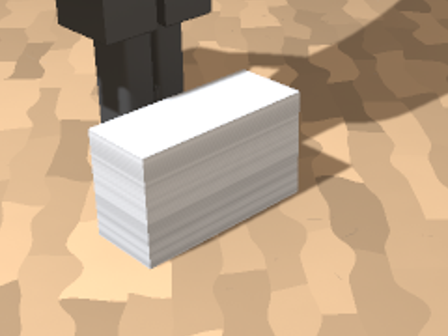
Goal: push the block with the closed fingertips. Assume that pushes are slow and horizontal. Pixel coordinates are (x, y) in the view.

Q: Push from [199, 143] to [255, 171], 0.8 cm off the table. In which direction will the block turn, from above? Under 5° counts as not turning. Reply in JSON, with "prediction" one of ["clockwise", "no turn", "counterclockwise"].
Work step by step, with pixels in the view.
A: In the view, it goes mostly right.
The center of mass is at [200, 162]. Projected to the push's height, it's at [201, 195].
The push's line passes above the center of mass.
Pushing right, above the center of mass, turns it clockwise.
Answer: {"prediction": "clockwise"}
